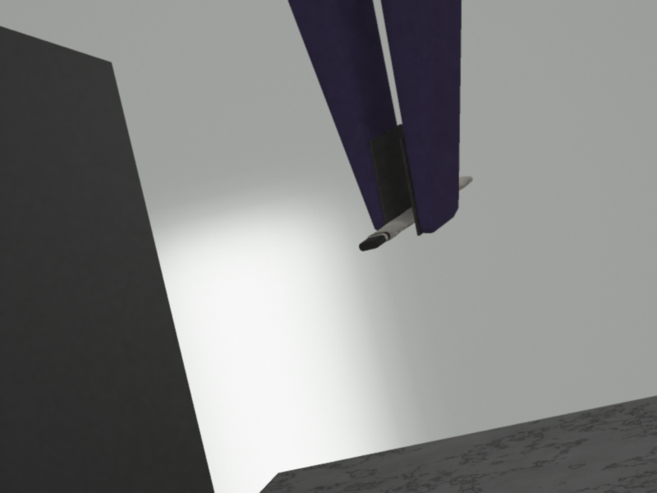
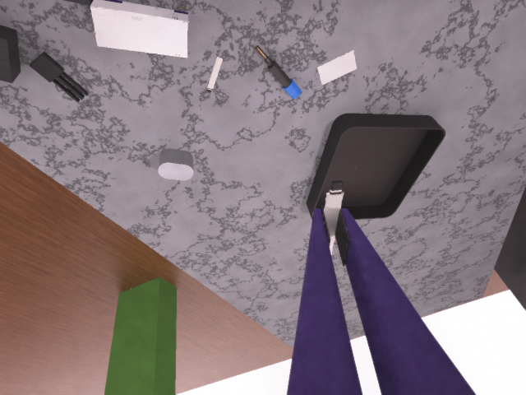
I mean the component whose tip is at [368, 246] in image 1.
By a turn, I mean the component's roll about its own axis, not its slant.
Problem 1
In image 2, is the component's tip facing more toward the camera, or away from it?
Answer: toward

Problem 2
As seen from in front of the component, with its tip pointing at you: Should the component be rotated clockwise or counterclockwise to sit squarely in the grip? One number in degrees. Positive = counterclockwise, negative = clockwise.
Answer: -10.9

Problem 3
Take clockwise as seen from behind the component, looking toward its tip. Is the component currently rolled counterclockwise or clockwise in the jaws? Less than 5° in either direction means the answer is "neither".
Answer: clockwise
